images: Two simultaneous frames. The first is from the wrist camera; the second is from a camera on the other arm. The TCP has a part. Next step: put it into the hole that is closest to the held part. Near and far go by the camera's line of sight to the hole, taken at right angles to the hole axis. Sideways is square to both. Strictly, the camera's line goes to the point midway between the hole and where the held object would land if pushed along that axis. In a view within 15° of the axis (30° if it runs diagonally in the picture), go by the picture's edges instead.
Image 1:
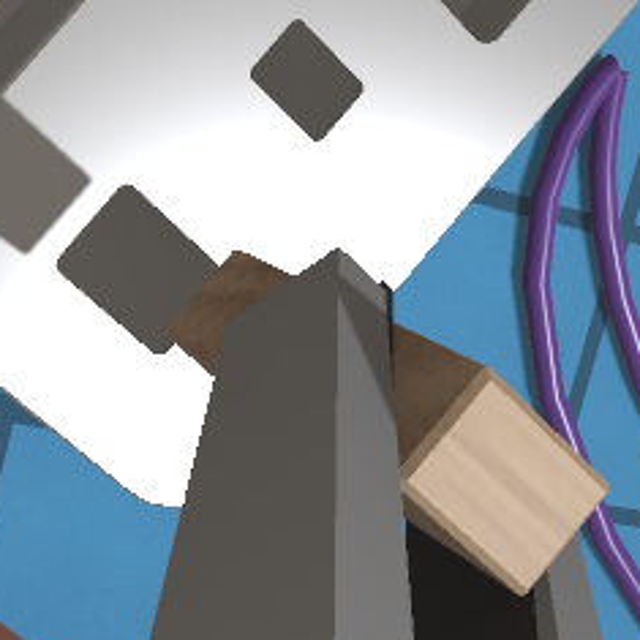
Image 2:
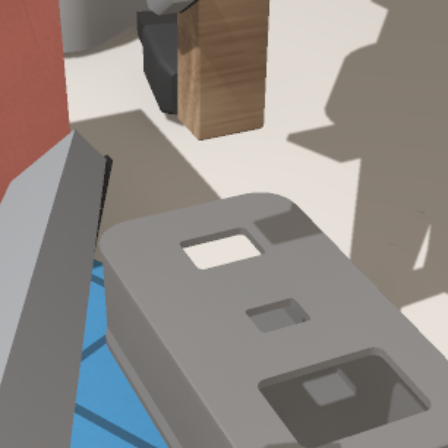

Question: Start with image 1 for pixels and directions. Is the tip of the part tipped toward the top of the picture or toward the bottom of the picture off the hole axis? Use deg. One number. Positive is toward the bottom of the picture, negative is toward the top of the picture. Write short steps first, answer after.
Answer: Tip at (252, 337)
50 mm back along its center line: (506, 484)
If it were straight, that would be at (503, 491)
The difference has a component of 6.7 px toward the top of the picture
At about 13.86 px/mm, that's 6.7 / 13.86 = 0.5 mm
Its rear end leans asin(0.5 / 50) = 1° that way, so its tip points toward the bottom of the picture
Answer: +1

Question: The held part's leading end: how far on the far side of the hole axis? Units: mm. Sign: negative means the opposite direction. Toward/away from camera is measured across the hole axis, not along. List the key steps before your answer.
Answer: Image 1: tip at (252, 337), hole at (143, 271)
Image 2: tip at (220, 124), hole at (222, 247)
Let g be the gap along the axis, d the offset away from image 1's camera, and s the offset downward in image 1
s ≈ 0.0 mm
In image 1 it looks 11.9 mm out along the axis: 0.36 g + 0.93 d = 11.9
In image 2 it looks 25.5 mm out along the axis: 0.83 g - 0.32 d + 0.45 s = 25.5
Solving: g = 31.0 mm, d = 0.8 mm
Answer: +0.8
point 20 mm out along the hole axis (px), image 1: (206, 309)
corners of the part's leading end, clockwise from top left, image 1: (234, 254), (331, 344), (269, 418), (169, 330)
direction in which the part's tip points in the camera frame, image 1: [-0.43, -0.24, 0.87]
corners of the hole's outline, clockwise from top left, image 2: (177, 242), (243, 226), (267, 253), (199, 270)
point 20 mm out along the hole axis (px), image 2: (223, 170)
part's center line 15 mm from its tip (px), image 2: (222, 56)
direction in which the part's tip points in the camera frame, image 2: [-0.04, 0.77, 0.64]
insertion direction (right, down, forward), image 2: [-0.03, 0.78, 0.63]
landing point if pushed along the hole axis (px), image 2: (219, 248)
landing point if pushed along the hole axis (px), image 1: (149, 275)
